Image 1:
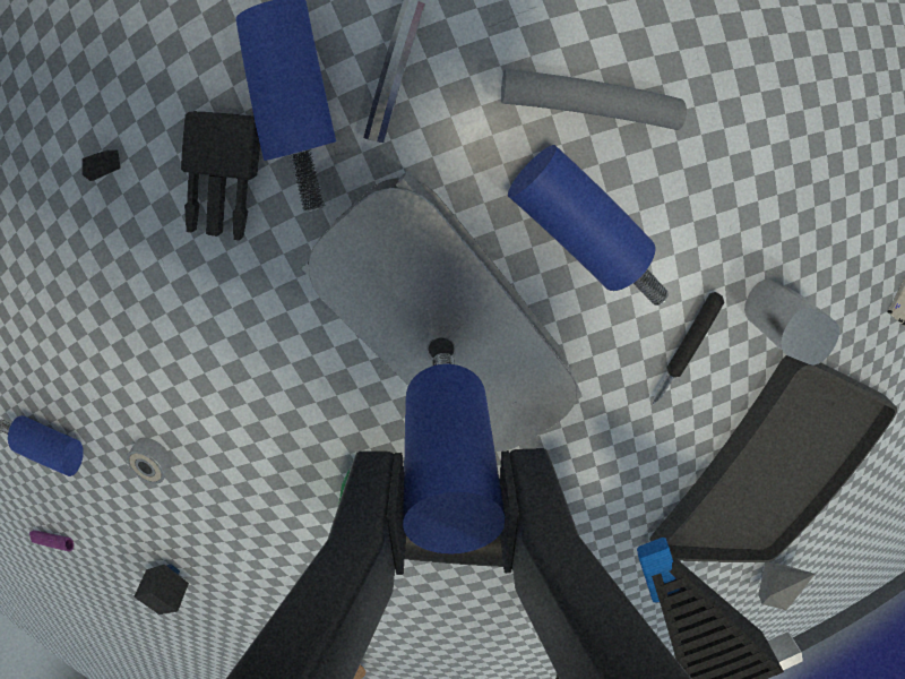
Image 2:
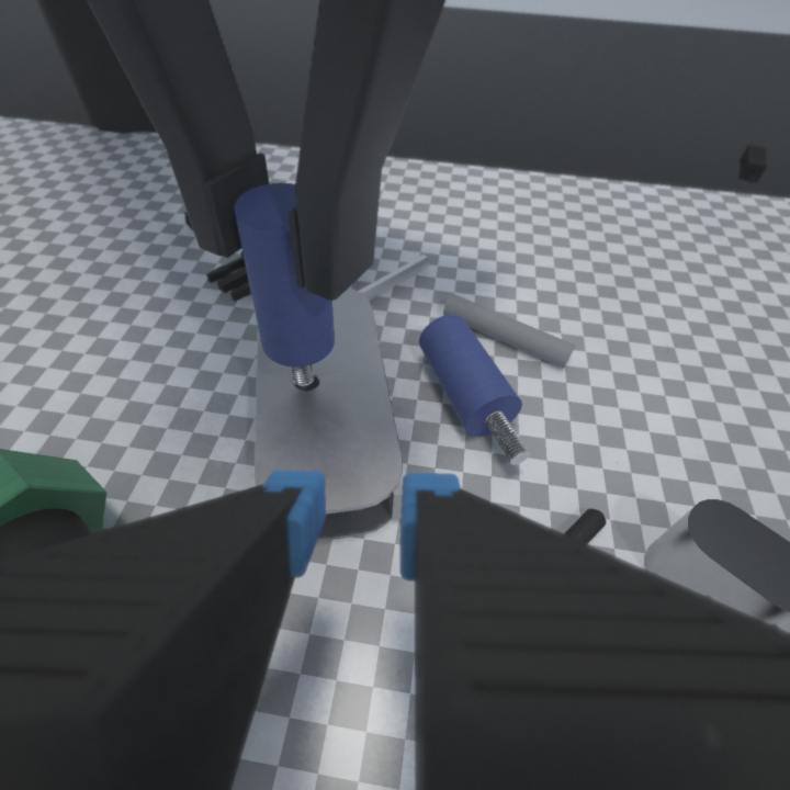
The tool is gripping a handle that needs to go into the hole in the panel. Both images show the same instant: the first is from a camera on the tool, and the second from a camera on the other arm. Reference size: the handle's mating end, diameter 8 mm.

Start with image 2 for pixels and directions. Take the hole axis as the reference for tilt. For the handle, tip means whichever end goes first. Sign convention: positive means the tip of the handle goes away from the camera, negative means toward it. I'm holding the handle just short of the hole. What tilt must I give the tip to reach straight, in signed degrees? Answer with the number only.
-1.8
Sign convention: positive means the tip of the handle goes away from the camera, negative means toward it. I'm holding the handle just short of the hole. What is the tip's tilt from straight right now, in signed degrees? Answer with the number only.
1.8
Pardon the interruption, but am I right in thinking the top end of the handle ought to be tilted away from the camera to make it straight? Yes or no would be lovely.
Yes
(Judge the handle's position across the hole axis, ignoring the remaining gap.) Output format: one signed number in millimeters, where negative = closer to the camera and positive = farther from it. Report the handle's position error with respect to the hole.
-2
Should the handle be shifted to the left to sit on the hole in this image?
No
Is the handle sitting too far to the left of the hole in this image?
Yes
